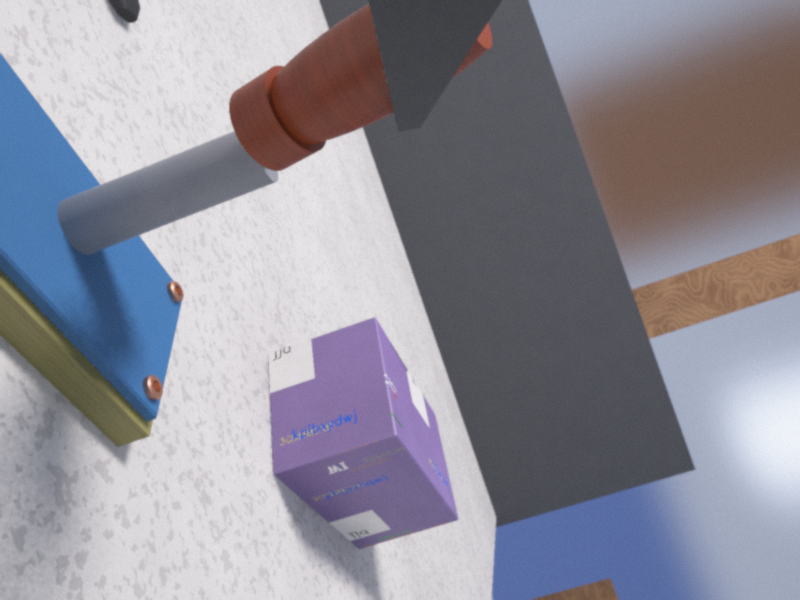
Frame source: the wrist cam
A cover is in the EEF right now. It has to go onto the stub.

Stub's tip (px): (264, 153)
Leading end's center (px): (261, 130)
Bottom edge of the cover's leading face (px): (282, 170)
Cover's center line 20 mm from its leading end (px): (333, 87)
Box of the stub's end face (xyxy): [249, 123, 278, 182]
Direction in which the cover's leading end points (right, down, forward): [-0.82, 0.30, 0.48]
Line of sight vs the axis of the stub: 76 degrees
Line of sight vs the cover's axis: 57 degrees
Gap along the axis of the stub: 4.5 mm
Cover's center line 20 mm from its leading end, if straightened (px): (347, 95)
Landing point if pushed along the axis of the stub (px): (242, 137)
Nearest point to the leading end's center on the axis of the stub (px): (282, 146)
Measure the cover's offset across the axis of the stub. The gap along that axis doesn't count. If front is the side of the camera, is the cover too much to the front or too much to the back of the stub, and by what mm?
Too much to the front, 12.4 mm.
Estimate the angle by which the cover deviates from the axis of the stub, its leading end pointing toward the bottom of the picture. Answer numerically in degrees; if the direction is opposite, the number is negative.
6
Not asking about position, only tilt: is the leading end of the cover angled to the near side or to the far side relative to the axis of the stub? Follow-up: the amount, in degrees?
19 degrees to the far side
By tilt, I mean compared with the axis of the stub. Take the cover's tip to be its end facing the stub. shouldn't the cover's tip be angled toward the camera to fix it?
yes
